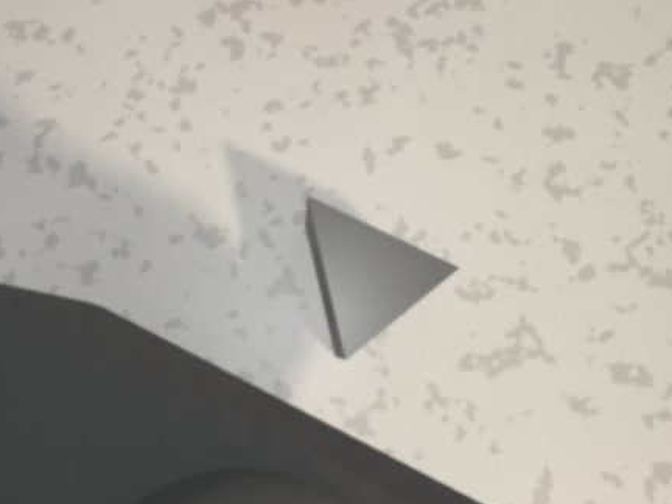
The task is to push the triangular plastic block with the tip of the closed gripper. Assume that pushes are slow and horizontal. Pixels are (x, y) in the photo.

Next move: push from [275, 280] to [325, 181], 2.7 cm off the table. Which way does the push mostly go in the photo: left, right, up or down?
up

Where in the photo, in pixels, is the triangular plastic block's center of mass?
[362, 281]

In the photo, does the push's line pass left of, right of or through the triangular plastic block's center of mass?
Left of it

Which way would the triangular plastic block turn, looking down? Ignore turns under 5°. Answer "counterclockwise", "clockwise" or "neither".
clockwise
